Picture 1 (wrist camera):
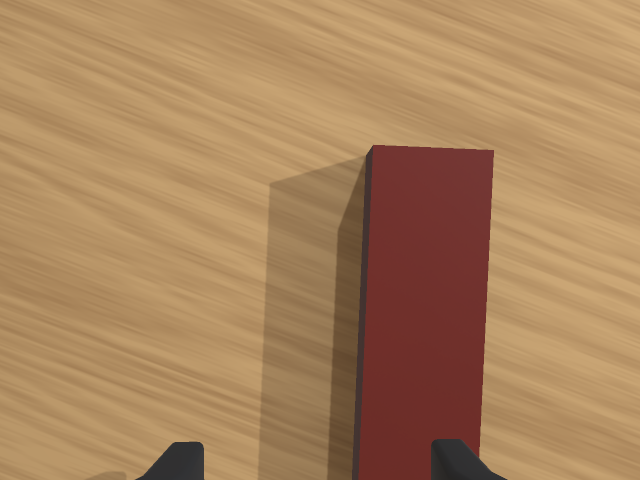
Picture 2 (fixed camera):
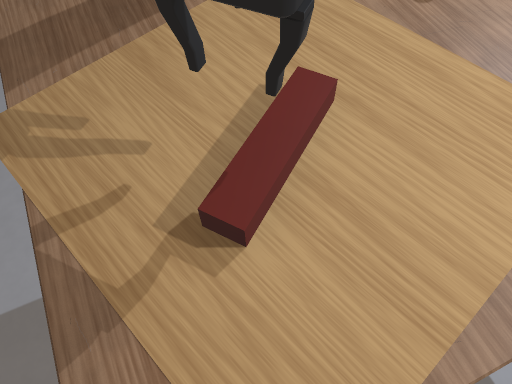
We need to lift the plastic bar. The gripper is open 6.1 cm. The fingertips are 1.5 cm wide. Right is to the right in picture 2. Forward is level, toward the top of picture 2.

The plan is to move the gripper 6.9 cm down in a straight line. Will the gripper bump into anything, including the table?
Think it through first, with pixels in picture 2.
Path of the gripper's tip: [234, 77] to [239, 132]
Height above the table: 8.4 cm to 1.6 cm
After 5.5 cm, a finger hits the plastic bar at [280, 130].
Answer: Yes.
